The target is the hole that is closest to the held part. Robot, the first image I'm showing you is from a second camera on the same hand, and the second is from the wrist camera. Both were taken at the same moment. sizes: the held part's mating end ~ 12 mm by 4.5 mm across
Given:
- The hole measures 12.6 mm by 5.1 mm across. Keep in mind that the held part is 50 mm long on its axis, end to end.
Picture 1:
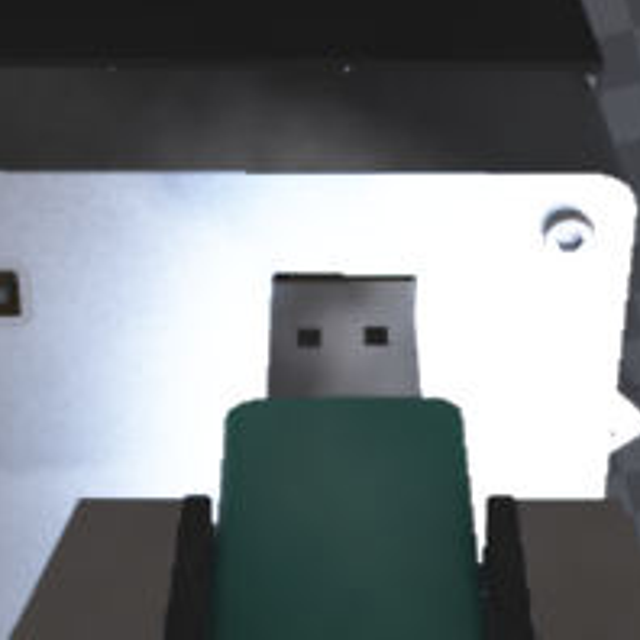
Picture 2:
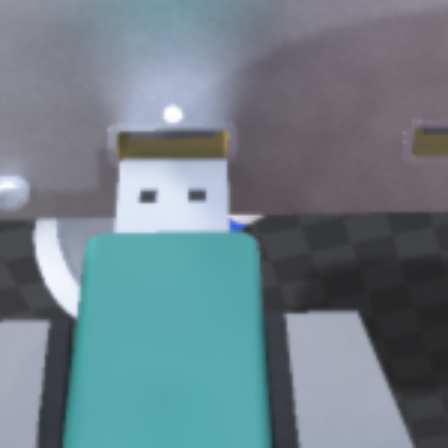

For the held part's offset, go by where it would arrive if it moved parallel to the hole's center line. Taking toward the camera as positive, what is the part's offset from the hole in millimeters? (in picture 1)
2 mm
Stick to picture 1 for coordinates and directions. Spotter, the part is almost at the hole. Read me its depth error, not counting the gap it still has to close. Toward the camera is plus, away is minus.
+2 mm
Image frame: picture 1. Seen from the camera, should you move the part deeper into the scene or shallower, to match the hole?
Deeper
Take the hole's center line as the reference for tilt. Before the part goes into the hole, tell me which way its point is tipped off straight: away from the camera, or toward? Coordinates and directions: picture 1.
Toward
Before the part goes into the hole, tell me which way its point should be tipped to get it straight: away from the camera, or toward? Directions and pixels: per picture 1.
Away
